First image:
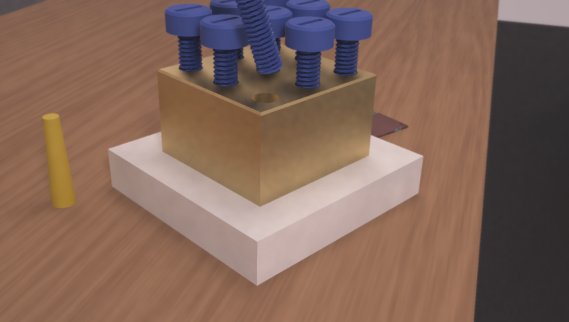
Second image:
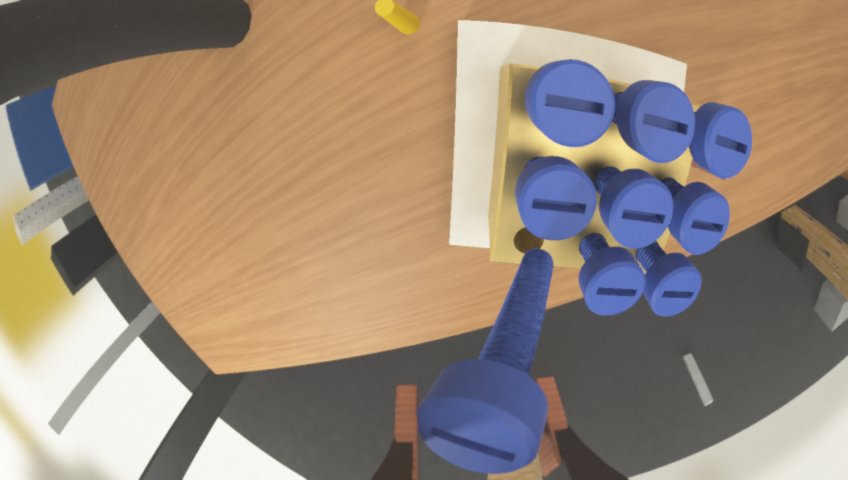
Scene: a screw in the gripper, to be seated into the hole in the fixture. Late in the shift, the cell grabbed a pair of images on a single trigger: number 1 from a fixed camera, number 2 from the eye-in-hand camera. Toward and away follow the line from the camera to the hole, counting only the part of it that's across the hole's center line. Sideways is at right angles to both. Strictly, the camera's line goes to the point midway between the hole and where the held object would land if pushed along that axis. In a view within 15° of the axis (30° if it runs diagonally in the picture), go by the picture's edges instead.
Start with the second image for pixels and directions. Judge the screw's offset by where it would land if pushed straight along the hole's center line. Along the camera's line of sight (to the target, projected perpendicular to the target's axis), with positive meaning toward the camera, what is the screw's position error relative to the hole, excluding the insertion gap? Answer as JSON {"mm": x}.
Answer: {"mm": -3}
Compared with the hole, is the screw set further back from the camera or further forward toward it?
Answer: Further back
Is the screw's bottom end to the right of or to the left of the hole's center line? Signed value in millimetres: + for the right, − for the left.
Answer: 2
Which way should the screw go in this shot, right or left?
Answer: It should go left.
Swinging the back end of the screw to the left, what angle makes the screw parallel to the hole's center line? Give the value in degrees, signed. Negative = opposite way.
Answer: -13
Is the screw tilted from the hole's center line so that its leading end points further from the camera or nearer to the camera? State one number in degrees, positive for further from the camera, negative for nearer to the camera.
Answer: 12
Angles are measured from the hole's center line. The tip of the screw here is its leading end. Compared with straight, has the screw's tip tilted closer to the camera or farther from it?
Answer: Farther from the camera.
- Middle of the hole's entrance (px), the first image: (265, 97)
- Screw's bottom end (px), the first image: (270, 67)
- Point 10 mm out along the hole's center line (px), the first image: (265, 85)
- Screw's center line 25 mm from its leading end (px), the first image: (260, 37)
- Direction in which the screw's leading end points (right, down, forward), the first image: [0.25, 0.80, 0.55]
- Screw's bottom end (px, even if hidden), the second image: (537, 262)
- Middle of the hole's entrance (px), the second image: (528, 240)
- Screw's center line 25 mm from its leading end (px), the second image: (531, 282)
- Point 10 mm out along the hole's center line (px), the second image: (530, 248)
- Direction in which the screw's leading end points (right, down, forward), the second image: [0.43, -0.36, 0.83]
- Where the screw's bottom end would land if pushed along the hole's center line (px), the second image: (532, 243)
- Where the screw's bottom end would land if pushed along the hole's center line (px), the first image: (269, 97)
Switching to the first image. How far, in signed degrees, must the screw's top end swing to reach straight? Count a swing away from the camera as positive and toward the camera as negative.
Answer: +8°
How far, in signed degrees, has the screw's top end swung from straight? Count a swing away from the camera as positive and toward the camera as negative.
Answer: -8°
